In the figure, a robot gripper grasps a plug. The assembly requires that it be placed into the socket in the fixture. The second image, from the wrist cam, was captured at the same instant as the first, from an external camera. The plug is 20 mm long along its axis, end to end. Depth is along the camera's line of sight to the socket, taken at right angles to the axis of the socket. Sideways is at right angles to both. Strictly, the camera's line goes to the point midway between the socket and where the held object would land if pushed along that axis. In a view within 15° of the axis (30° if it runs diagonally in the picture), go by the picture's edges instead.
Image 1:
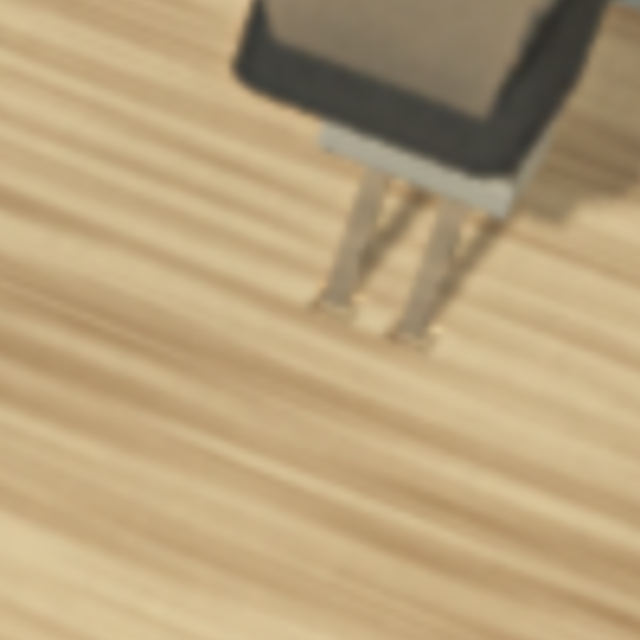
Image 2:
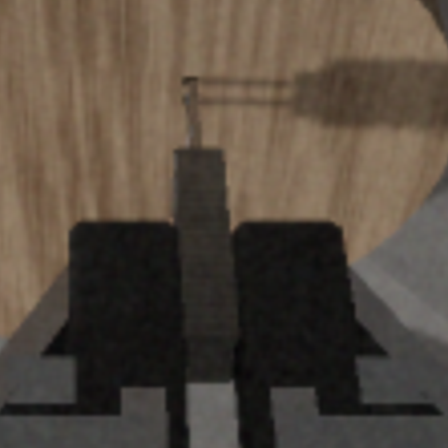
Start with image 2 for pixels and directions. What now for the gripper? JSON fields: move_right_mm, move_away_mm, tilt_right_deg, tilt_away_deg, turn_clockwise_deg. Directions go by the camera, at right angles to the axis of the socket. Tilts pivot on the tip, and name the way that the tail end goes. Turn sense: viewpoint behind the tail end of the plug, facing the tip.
{"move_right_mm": 0.0, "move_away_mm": 0.0, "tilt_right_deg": 0, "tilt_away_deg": 0, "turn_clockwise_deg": 0}
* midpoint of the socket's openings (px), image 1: (374, 317)
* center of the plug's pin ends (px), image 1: (374, 313)
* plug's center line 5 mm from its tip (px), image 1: (415, 193)
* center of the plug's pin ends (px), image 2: (191, 93)
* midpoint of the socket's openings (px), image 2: (191, 91)
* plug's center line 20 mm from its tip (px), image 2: (209, 361)
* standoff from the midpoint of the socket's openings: 0 mm
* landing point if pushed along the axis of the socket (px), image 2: (191, 91)
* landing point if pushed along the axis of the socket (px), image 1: (372, 317)
